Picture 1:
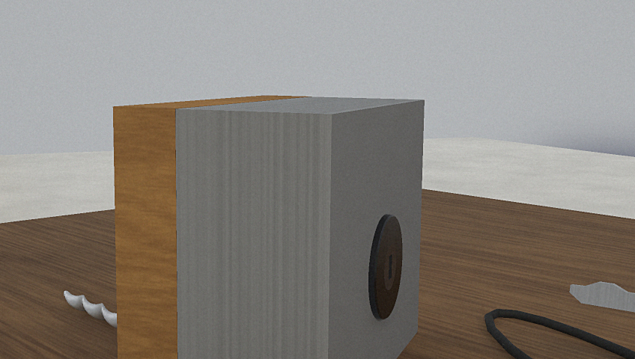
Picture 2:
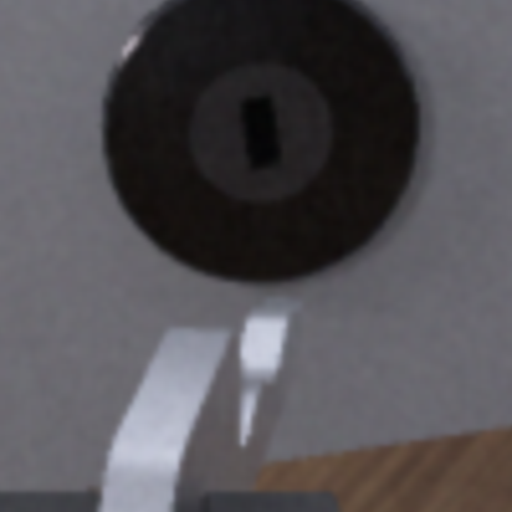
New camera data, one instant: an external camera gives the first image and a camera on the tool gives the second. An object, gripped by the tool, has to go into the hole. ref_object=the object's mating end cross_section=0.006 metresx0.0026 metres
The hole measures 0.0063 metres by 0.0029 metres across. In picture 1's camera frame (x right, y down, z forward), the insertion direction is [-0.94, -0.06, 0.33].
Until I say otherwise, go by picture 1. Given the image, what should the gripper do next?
Swing the object's tail end 4 deg toward the top of the picture and 10 deg away from the viewer, pivoting on its tip. Roll it 9 deg anticlockwise, as seen from its tail end. Shift the object 1.0 mm toward the top of the picture. Then push it straight in.
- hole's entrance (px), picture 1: (390, 267)
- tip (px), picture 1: (571, 288)
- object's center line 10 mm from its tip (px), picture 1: (614, 295)
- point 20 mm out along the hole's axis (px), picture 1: (467, 274)
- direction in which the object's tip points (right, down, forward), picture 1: [-0.86, -0.10, 0.49]
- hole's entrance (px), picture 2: (261, 133)
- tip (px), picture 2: (284, 310)
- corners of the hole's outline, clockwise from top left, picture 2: (238, 99), (272, 94), (283, 166), (249, 171)
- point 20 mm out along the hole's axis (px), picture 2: (270, 198)
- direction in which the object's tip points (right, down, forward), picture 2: [0.18, -0.44, 0.88]
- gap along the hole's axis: 45.0 mm
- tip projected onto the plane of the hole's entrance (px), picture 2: (261, 144)
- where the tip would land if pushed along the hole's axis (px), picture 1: (389, 270)

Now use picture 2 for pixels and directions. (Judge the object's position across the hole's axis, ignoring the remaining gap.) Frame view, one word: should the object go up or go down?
up

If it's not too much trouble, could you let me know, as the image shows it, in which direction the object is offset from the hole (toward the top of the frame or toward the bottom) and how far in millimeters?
Toward the bottom of the frame, 1.0 mm
